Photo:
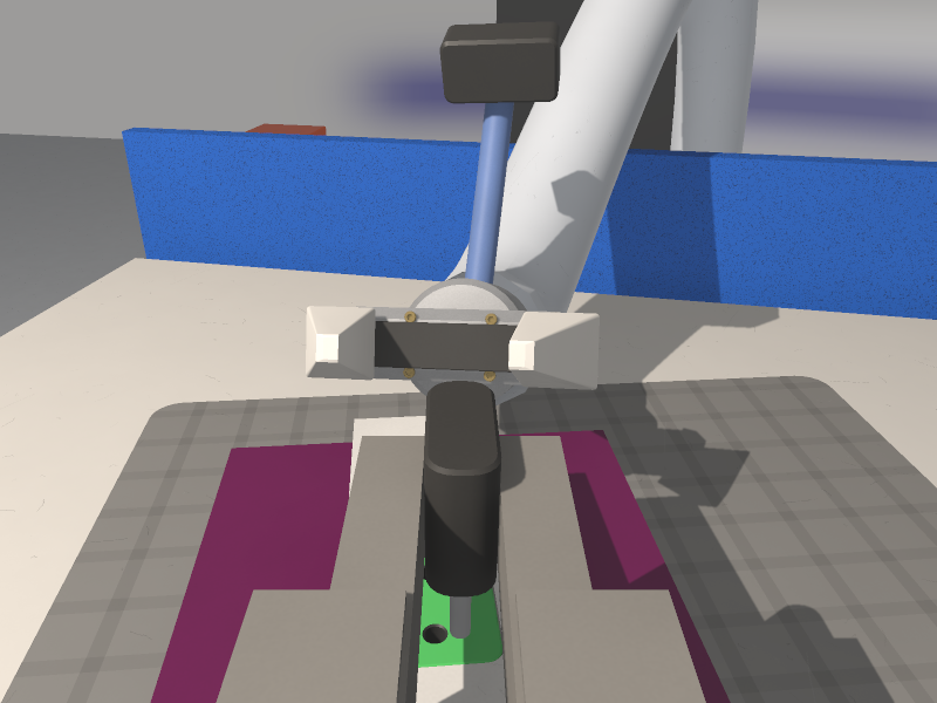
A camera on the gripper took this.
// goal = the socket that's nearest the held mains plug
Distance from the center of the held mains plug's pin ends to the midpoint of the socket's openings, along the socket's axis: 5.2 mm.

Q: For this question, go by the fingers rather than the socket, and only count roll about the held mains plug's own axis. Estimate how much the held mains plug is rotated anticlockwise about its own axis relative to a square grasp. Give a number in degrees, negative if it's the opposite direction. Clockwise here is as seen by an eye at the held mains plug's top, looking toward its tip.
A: +1

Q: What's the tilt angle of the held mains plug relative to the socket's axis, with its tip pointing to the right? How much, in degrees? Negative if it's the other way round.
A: -1

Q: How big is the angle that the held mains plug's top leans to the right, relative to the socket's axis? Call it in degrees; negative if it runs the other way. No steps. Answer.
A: +1

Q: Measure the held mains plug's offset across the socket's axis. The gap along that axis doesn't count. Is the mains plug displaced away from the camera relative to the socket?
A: No

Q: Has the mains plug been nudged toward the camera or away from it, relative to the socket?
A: Toward it

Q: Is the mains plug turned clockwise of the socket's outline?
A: Yes.

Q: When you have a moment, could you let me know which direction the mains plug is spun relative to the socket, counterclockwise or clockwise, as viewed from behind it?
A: Clockwise
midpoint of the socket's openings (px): [432, 601]
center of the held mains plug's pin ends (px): [459, 598]
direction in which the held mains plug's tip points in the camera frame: [-0.01, 0.90, 0.45]
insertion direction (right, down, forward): [0.00, 0.89, 0.45]
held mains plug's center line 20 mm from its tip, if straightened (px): [459, 528]
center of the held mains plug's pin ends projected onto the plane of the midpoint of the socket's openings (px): [459, 616]
